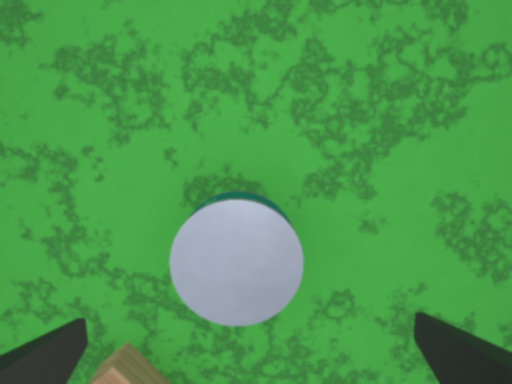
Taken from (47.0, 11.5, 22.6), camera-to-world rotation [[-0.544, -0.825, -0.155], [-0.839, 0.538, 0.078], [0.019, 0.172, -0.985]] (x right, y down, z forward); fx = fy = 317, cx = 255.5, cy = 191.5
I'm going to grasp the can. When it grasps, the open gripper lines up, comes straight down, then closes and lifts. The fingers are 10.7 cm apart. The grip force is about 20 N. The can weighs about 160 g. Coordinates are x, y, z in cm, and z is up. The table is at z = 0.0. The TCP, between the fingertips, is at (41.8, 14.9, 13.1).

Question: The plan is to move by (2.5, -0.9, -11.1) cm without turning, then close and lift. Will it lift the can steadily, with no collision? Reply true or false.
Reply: false
